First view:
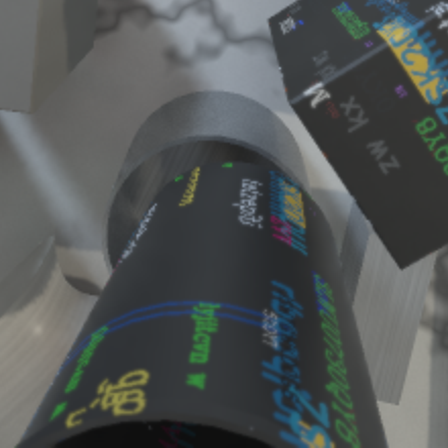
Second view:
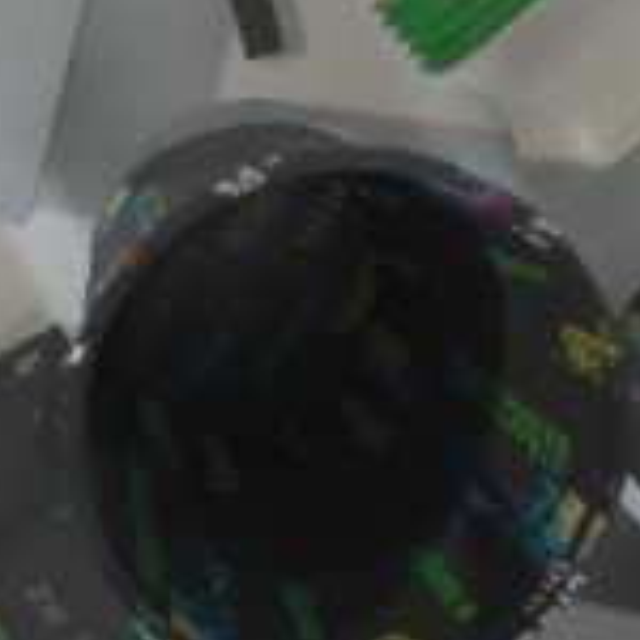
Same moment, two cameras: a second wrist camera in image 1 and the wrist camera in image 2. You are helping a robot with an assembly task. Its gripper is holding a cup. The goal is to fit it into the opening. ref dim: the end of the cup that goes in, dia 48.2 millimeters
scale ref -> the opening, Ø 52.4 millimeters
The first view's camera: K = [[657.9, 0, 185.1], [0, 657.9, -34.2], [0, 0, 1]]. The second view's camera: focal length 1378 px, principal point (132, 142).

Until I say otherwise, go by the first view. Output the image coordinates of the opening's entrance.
(209, 241)

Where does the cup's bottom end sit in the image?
(235, 257)

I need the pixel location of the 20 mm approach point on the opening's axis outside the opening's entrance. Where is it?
(206, 289)

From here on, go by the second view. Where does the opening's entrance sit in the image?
(270, 278)

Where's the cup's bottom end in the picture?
(234, 278)

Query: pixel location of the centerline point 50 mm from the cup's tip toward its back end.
(291, 356)

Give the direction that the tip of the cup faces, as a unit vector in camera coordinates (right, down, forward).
[-0.07, -0.10, 0.99]

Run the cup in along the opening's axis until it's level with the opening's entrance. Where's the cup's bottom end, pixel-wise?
(232, 271)

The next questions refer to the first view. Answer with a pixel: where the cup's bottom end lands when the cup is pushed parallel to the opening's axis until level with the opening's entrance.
(235, 245)

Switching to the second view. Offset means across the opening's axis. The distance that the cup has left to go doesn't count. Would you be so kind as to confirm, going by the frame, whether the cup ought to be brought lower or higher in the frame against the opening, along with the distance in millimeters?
Lower, 1.2 mm

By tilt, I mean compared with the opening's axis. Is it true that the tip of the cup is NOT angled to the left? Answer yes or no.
no

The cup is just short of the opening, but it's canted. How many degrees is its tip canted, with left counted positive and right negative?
+4°

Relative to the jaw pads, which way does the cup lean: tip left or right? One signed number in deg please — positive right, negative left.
-4

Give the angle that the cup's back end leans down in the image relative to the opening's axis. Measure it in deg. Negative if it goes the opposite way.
0

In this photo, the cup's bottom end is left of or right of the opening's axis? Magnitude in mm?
Left, 6.4 mm

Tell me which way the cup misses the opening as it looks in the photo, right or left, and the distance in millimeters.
Left, 6.4 millimeters

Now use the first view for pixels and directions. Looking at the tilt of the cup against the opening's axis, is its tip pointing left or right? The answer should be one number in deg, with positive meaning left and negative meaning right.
-4

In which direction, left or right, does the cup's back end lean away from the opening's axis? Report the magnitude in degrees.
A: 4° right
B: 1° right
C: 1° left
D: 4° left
D
